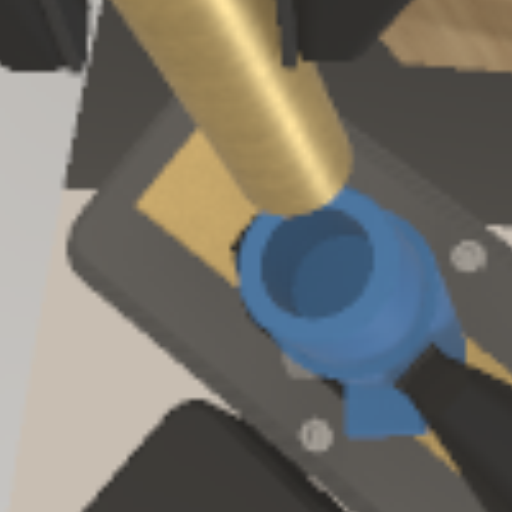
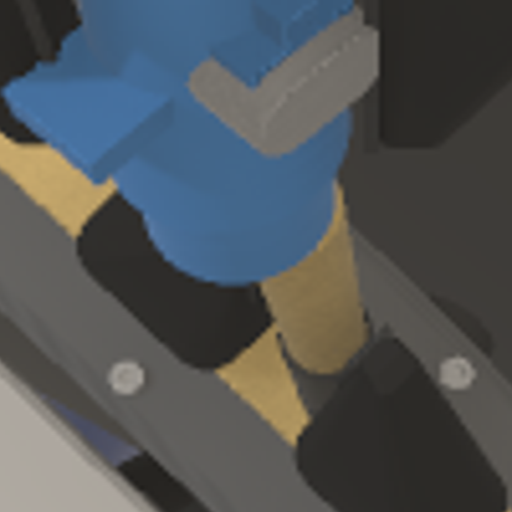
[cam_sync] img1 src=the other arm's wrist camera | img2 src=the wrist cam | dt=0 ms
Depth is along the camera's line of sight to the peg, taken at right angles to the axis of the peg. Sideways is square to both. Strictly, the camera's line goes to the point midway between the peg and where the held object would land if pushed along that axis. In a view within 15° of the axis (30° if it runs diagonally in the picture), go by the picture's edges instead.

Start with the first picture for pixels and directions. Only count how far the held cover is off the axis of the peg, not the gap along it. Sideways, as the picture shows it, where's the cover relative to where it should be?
Too far left

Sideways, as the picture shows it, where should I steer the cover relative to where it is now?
Further right

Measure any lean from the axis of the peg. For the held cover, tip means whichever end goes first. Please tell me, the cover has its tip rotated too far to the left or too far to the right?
Too far to the left.

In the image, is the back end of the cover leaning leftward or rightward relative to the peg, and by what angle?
Rightward, 7°

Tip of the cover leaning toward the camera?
Yes

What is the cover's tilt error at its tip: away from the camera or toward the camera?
The tip is off by 4° toward the camera.

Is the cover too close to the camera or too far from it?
Too close

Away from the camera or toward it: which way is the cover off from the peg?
toward
